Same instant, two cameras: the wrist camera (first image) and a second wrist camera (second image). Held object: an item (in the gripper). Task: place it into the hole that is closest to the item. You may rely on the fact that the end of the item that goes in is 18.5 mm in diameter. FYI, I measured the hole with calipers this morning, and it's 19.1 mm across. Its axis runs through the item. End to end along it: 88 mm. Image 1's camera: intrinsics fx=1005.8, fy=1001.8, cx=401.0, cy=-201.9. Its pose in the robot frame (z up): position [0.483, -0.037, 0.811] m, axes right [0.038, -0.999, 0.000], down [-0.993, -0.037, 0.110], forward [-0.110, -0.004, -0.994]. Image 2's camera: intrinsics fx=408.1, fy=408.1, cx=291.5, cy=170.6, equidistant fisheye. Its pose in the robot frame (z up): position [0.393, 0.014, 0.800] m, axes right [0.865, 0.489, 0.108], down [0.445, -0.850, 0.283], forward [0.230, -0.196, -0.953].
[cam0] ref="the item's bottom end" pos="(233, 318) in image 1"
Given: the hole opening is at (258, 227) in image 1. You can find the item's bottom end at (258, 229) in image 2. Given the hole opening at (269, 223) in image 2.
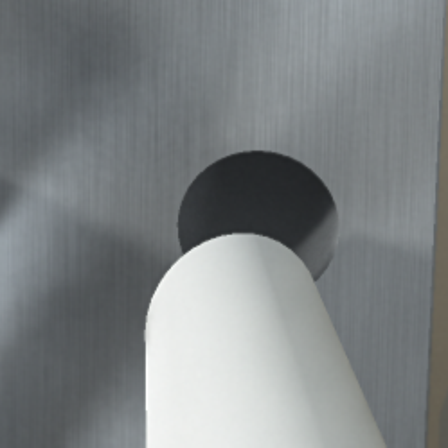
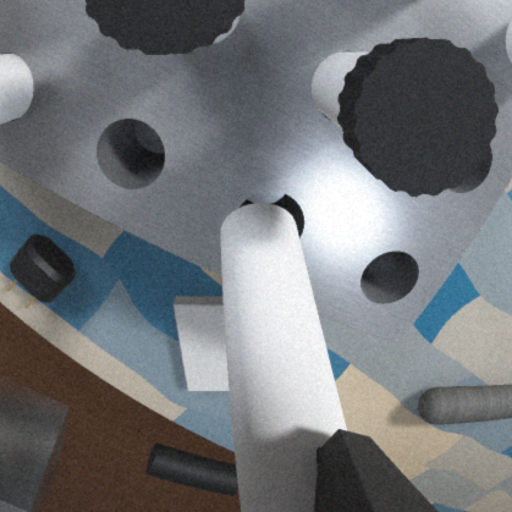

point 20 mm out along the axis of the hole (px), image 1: (229, 336)
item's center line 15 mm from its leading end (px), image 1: (248, 385)
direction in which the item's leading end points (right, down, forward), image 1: [-0.25, 0.08, 0.96]
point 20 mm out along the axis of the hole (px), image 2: (275, 259)
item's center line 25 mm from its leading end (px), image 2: (270, 313)
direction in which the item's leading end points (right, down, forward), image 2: [-0.15, -0.56, 0.81]
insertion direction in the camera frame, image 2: [-0.11, -0.28, 0.95]
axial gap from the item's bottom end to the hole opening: 10.6 mm
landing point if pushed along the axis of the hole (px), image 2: (257, 213)
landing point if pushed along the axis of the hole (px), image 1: (248, 263)

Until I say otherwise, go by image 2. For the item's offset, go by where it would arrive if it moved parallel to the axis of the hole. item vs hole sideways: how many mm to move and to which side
3.1 mm, right

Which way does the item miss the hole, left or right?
left

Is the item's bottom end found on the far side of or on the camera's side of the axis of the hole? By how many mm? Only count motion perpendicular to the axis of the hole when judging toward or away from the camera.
3.4 mm to the camera's side

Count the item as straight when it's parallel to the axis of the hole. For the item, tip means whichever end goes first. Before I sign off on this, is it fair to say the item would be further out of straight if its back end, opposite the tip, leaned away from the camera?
Yes

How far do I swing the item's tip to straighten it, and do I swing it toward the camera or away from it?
18°, away from the camera

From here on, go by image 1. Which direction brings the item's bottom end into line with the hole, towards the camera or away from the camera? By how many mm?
4.6 mm towards

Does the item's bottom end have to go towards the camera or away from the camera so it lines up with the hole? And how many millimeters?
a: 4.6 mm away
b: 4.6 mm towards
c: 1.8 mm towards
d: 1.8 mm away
b

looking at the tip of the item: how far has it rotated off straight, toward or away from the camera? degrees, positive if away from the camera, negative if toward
+15°

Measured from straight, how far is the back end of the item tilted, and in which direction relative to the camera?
15°, toward the camera
